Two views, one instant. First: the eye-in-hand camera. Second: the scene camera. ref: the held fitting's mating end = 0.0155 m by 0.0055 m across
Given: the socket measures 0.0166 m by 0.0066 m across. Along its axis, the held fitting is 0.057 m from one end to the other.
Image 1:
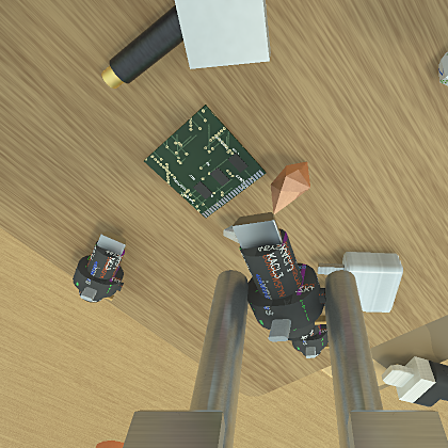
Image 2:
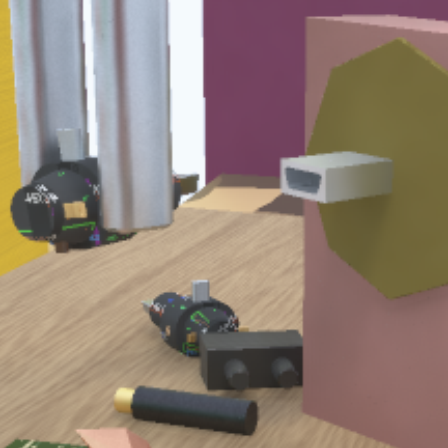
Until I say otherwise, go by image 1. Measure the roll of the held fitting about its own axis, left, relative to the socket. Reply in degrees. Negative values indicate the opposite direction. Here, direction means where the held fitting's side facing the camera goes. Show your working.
Across its leading end, its midline runs from [234, 221] to [274, 215]
Matched to the socket, that would run from [234, 223] to [274, 213]
So it's rolled about 10° left
Answer: 10
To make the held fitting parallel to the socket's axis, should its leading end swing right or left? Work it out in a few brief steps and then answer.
Leading end at [254, 218]
50 mm back along its center line: [293, 316]
If it were straight, that would be at [271, 320]
The difference has a component of 22.6 px right
At about 2.42 px/mm, that's 22.6 / 2.42 = 9.3 mm
Its back end leans asin(9.3 / 50) = 11° that way, so its leading end points left
Answer: right
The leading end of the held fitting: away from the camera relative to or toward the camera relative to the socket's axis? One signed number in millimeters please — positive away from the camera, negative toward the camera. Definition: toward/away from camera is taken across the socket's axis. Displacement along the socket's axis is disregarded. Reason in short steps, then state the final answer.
Image 1: leading end at [254, 218], socket at [231, 60]
Image 2: leading end at [180, 183], socket at [302, 180]
Let g be the gap along the axis, d the offset away from image 1's camera, and s the offset to the right in image 1
s ≈ -1.1 mm
In image 1 it looks 47.3 mm out along the axis: 0.98 g - 0.19 d = 47.3
In image 2 it looks -3.8 mm across the axis (down is positive): 0.93 d + 0.38 s = -3.8
Solving: g = 47.6 mm, d = -3.6 mm
Answer: -3.6
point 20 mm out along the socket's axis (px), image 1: [243, 134]
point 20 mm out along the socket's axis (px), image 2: [254, 187]
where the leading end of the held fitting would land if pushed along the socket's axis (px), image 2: [301, 168]
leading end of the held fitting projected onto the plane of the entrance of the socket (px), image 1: [228, 64]
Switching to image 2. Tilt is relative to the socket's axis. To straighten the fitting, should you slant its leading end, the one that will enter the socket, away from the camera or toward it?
toward
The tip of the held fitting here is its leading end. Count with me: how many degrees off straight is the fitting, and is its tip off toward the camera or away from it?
10 degrees, away from the camera.
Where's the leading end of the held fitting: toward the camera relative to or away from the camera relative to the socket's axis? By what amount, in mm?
toward, 0.4 mm
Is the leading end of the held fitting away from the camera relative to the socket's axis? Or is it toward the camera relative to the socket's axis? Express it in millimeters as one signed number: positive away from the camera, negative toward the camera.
-0.4
